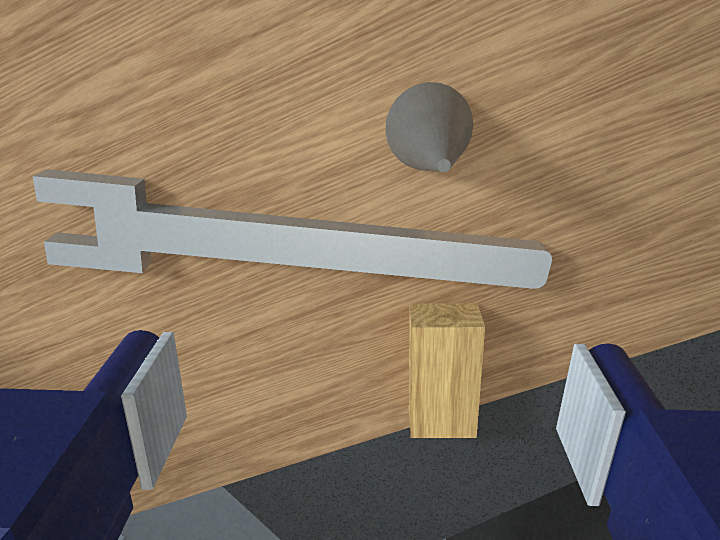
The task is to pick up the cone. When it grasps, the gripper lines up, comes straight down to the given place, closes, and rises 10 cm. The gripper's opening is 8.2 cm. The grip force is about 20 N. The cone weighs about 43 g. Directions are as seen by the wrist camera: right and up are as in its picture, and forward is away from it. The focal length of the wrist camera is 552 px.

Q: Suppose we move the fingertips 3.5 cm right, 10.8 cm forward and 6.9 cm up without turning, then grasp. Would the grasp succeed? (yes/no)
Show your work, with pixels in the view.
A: Open fingertips: (351, 156) and (552, 160)
Their height above the table: 7.1 cm
Way in: clear.
The fingers overlap it by 0.5 cm from their tips.
Width at the pads: 0.7 cm
Once gripped, the pads press on it about 15° from head-on.
Weight: about 43 g
Center of mass: (432, 136), 0.0 cm horizontally from the middle of where it's gripped
The pads can hold that.
Answer: yes

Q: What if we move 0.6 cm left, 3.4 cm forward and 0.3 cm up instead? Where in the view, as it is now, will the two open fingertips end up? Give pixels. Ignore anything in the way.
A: (198, 342) and (495, 351)

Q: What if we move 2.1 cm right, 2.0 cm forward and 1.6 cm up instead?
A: (288, 297) and (616, 306)

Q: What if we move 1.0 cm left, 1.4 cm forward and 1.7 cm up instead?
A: (156, 295) and (498, 304)

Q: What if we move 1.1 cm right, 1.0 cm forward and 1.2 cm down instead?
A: (240, 417) and (595, 429)

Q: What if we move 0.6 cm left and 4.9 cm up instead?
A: (154, 149) and (536, 156)

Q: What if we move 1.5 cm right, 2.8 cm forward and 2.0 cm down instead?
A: (271, 431) and (582, 442)
